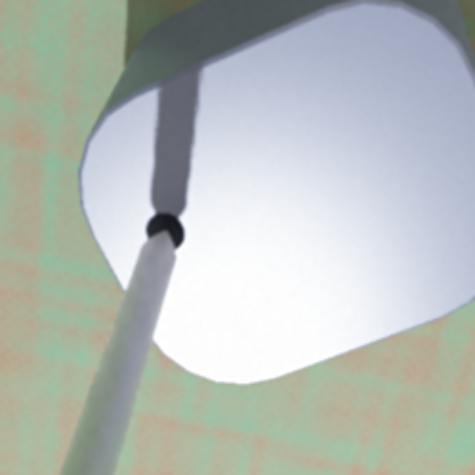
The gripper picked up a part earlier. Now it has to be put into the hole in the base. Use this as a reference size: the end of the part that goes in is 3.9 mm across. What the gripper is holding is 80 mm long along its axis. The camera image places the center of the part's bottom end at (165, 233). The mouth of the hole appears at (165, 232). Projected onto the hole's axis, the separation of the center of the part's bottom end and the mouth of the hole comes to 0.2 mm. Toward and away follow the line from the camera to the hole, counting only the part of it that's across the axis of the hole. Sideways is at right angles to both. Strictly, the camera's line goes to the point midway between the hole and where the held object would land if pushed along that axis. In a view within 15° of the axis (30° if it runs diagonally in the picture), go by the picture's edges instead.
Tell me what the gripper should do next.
It's lined up and straight, so guide it straight in.
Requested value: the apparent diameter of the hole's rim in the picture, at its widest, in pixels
43 px
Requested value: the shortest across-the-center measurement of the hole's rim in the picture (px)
38 px
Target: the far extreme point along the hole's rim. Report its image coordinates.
(159, 250)
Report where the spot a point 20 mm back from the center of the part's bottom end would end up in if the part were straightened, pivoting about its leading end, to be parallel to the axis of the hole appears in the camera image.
(138, 318)
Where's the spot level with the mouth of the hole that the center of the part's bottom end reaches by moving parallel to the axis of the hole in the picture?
(165, 232)
